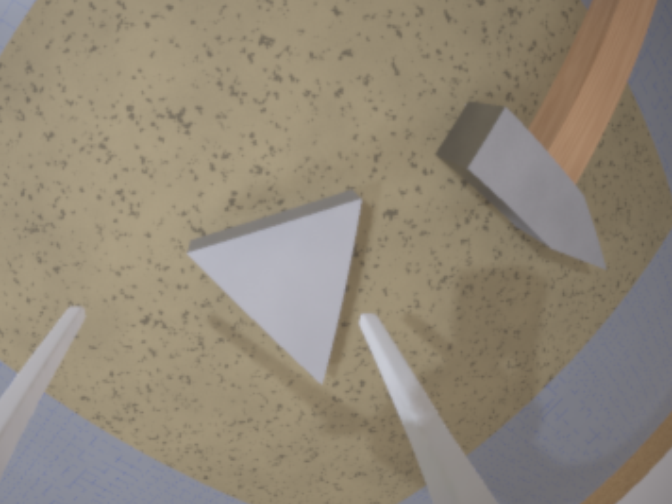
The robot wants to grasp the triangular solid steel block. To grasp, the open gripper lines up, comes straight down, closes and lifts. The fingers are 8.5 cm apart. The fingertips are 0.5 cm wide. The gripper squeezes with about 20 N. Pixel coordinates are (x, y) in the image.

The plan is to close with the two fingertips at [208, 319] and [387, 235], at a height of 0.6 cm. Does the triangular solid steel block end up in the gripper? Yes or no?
Yes
